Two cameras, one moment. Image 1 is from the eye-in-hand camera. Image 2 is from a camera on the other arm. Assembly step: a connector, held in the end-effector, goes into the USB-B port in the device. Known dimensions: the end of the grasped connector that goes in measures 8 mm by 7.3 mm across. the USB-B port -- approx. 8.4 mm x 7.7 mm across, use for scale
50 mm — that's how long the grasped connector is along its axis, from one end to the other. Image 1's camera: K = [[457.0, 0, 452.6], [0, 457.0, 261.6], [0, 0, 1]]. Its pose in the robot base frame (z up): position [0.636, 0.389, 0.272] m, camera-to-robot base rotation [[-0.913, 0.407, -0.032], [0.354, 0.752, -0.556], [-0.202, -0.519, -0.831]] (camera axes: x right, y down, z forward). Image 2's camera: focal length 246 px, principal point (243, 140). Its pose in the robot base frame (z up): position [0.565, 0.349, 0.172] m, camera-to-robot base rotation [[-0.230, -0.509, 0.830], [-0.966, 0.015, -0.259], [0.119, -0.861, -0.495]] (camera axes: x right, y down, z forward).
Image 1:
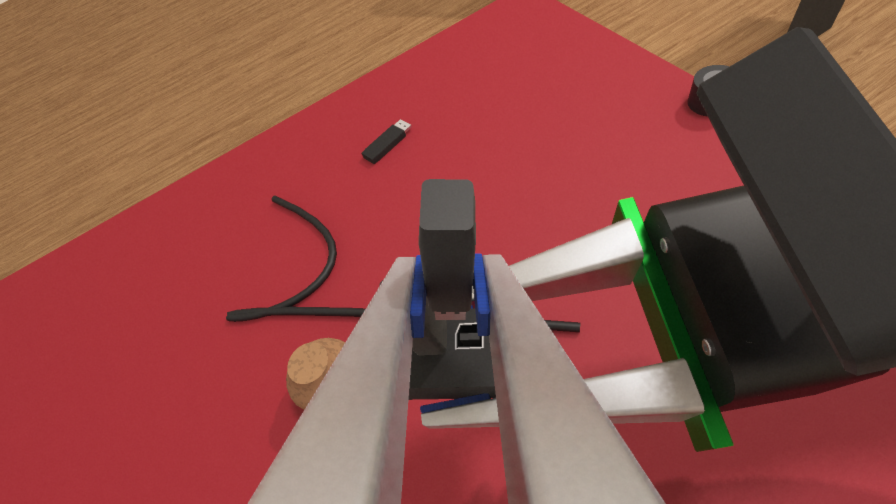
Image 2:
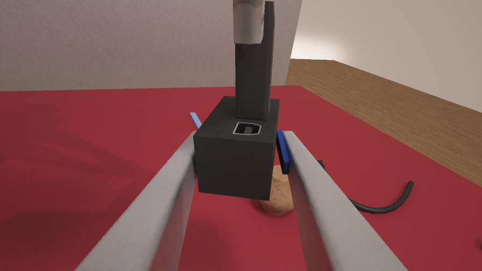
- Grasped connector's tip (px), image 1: (450, 307)
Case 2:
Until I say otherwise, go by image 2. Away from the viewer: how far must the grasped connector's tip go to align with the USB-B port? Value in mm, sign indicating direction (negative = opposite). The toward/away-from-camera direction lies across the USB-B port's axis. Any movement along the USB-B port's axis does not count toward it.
0.0
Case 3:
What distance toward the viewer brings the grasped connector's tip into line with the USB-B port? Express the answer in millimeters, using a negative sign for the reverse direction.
0.0
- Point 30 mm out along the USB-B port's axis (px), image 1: (449, 304)
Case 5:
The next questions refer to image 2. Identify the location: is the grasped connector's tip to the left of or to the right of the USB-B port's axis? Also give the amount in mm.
0.1 mm left
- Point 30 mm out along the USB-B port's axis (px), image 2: (249, 32)
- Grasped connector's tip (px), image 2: (249, 39)
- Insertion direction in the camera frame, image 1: [0.21, 0.42, 0.88]
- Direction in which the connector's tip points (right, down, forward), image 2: [0.00, 0.76, 0.65]
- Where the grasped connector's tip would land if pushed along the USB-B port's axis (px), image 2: (247, 128)
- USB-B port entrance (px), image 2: (247, 128)
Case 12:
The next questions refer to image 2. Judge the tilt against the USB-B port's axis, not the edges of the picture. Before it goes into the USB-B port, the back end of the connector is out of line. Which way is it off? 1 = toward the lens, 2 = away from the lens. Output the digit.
1
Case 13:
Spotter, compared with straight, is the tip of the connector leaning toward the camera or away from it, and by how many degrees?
Away from the camera, 12°
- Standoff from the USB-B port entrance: 28.0 mm
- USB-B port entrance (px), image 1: (469, 335)
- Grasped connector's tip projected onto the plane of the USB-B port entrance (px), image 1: (469, 335)
